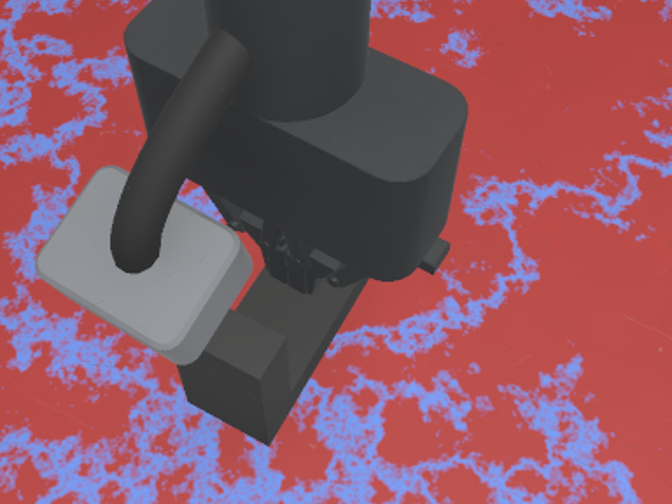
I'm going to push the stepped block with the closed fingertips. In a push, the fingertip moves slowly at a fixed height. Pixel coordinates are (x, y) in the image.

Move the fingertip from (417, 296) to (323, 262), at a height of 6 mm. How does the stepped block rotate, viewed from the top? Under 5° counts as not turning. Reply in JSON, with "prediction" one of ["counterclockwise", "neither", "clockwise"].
{"prediction": "counterclockwise"}
